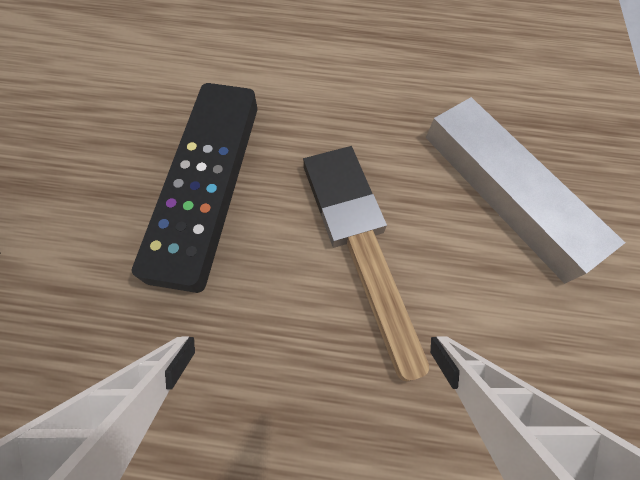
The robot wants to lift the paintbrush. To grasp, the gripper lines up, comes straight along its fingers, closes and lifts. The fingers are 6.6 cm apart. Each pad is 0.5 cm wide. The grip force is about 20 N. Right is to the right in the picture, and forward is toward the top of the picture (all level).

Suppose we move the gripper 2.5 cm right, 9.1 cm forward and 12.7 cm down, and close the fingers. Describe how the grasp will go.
It's held firmly, and lifts cleanly.

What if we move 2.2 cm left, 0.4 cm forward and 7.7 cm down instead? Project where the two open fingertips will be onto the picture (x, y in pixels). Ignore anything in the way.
(196, 358) and (337, 358)

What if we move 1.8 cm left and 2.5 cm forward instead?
(146, 260) and (363, 260)

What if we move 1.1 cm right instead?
(232, 344) and (467, 344)

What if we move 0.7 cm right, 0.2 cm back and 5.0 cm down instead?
(247, 368) and (412, 368)

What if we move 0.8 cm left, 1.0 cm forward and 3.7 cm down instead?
(203, 331) and (377, 331)

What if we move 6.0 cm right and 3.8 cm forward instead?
(399, 224) and (601, 224)
